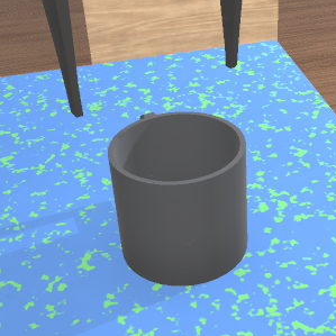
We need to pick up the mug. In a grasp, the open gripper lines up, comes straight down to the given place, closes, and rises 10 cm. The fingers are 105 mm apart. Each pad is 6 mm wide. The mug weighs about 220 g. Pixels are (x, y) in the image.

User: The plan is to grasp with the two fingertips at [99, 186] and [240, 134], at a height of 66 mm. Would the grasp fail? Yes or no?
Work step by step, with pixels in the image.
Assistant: Way in: clear.
The fingers overlap it by 13 mm from their tips.
Width at the pads: 85 mm
Once gripped, the pads press on it about 10° from head-on.
Weight: about 220 g
Center of mass: [179, 200], 2 mm horizontally from the middle of where it's gripped
The pads can hold that.
Answer: No
